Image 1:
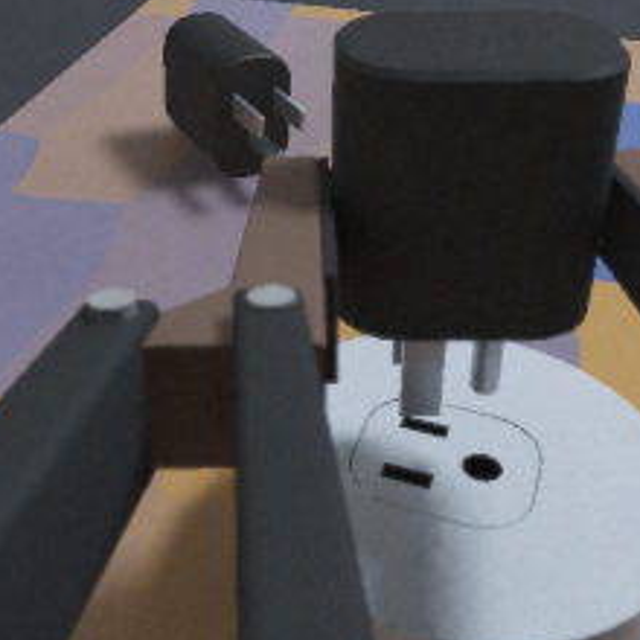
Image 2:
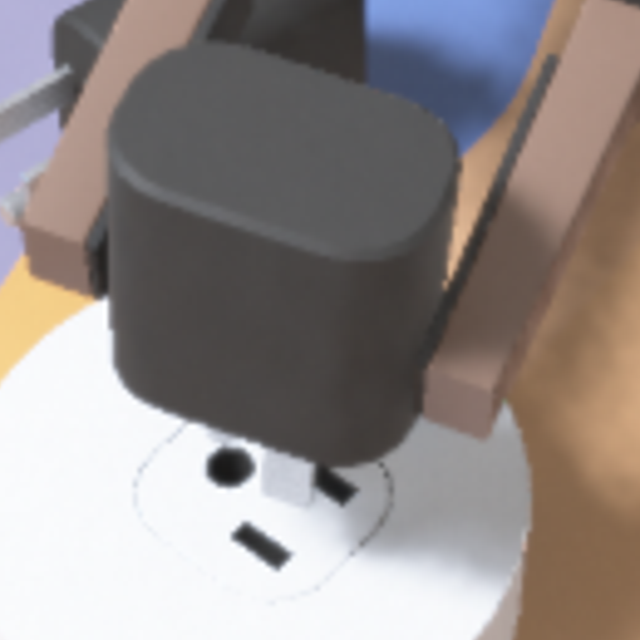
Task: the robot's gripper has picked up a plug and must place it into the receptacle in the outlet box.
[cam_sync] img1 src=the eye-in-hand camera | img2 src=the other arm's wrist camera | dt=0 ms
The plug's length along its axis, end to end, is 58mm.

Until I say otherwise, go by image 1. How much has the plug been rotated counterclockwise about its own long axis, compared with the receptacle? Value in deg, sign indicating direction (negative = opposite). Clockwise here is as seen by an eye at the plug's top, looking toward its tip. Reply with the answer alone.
+19.1
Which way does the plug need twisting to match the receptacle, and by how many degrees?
Clockwise, 19.1°
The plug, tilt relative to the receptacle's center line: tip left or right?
Right
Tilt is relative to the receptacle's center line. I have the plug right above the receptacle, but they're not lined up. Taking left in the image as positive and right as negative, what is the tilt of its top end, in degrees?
2.3°
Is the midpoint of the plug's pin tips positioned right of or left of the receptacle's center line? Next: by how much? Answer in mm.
Left, 1.6 mm
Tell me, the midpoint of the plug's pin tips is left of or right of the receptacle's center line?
Left
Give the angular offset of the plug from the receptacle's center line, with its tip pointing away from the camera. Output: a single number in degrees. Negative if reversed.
+1.2
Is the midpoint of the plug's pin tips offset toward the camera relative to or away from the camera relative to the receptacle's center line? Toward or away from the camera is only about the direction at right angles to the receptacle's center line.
Away
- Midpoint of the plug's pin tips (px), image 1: (446, 388)
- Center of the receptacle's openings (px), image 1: (446, 458)
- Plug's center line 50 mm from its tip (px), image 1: (473, 97)
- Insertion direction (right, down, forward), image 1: [-0.04, 0.87, 0.50]
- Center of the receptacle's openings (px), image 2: (264, 491)
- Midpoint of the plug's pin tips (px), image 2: (266, 446)
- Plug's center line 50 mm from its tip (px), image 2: (282, 191)
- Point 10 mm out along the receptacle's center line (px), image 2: (263, 447)
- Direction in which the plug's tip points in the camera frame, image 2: [-0.12, 0.64, 0.76]
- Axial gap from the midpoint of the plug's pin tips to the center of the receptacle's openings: 13.2 mm
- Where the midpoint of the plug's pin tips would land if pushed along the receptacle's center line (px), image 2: (268, 504)
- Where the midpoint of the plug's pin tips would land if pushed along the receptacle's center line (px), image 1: (437, 450)
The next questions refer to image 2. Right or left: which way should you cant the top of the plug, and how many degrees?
Left, 2.6 degrees
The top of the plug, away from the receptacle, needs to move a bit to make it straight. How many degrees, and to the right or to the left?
2.6° to the left
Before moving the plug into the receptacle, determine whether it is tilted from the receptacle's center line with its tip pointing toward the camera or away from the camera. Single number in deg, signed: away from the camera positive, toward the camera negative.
+0.3
